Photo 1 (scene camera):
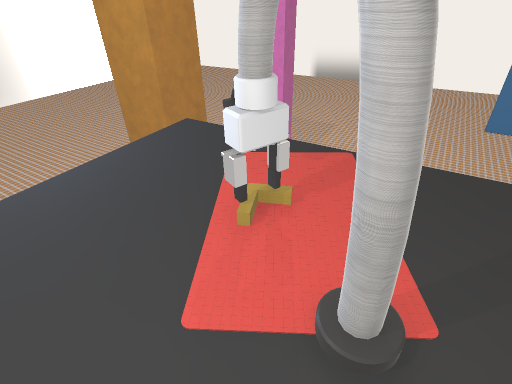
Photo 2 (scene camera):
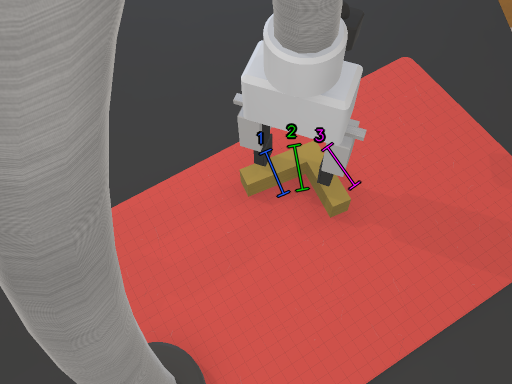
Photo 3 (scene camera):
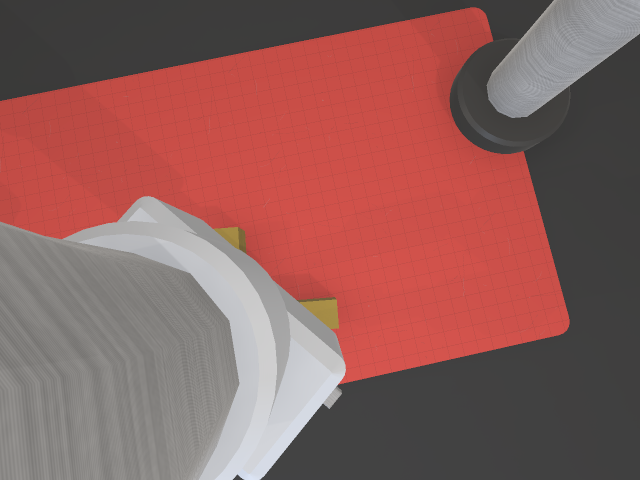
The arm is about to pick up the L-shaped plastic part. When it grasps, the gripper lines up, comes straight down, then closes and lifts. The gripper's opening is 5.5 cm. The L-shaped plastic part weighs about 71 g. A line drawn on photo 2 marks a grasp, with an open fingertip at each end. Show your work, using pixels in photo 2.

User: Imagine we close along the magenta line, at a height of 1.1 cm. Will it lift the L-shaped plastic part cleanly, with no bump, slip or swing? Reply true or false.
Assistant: Open fingertips: (327, 147) and (354, 185)
Way in: clear.
Between the pads: nothing. They close 0.3 cm to the side of it.
Answer: false
